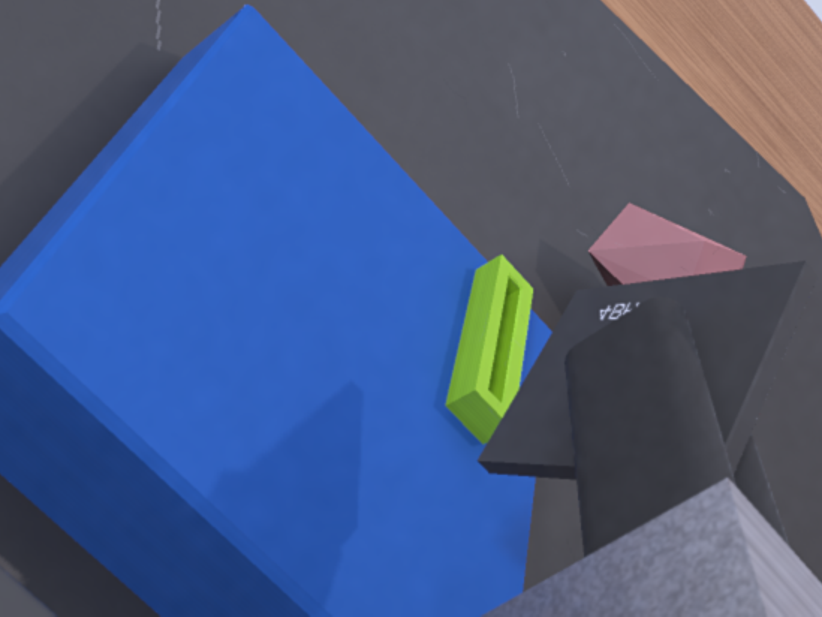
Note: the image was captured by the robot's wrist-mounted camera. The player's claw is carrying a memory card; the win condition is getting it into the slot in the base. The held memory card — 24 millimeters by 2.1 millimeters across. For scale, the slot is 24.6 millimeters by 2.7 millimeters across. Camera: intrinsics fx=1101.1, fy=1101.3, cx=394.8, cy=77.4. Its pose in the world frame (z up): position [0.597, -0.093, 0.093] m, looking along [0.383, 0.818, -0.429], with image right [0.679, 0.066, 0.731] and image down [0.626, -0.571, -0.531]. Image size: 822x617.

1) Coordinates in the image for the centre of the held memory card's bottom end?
(534, 377)
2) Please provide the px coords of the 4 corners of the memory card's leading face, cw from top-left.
(575, 290), (586, 302), (488, 473), (475, 460)
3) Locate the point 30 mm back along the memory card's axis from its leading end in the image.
(752, 368)
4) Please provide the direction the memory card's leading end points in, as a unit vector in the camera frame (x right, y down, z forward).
[-0.55, 0.24, 0.80]
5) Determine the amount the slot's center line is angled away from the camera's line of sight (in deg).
62°
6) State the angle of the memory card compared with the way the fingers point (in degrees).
52°
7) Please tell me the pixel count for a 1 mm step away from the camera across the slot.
3.4
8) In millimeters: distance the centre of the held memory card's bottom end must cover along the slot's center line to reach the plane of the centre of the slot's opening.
14 mm
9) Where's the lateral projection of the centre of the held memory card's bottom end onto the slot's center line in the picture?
(586, 290)
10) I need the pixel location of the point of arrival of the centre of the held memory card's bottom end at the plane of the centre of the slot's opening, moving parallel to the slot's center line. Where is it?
(442, 425)
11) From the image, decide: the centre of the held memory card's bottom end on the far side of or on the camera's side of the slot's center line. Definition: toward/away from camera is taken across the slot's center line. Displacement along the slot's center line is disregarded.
Camera's side
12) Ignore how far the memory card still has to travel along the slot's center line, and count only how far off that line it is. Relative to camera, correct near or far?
Far
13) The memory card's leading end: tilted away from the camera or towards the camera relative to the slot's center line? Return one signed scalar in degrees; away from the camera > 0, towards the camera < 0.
+25
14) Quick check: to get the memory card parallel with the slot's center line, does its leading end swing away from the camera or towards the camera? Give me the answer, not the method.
Towards
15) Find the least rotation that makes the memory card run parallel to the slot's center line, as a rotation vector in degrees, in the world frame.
[-29, 5, 0]
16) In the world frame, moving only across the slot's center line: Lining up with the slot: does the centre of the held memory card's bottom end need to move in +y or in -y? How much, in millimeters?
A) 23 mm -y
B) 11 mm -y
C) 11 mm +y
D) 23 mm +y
D
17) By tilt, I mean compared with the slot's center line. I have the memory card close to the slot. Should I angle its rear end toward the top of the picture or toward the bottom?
Top
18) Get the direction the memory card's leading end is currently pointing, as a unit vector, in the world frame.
[0.08, 0.48, -0.87]
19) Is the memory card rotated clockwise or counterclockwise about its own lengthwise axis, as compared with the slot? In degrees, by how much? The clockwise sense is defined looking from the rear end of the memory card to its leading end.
0°
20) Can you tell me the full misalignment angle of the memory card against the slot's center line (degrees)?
29°
